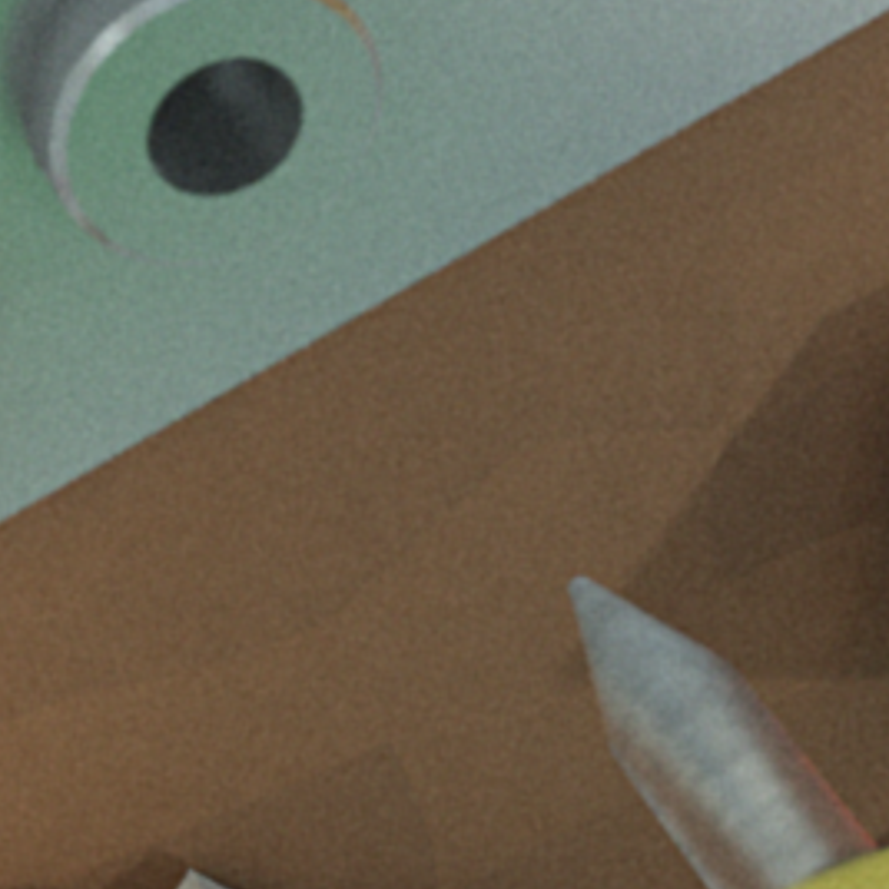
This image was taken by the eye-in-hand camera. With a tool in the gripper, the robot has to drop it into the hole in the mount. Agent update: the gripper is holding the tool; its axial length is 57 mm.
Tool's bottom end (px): [578, 585]
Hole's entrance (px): [225, 127]
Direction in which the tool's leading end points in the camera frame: [-0.55, -0.52, 0.66]
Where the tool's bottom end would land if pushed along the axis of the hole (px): [284, 184]

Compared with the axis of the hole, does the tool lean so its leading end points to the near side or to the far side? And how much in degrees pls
Far side, 2°

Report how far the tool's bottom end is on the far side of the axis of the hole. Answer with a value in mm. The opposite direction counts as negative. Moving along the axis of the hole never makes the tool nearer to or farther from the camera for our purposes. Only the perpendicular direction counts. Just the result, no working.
3.5

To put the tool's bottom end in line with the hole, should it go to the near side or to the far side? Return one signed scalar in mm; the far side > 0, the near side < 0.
-3.5
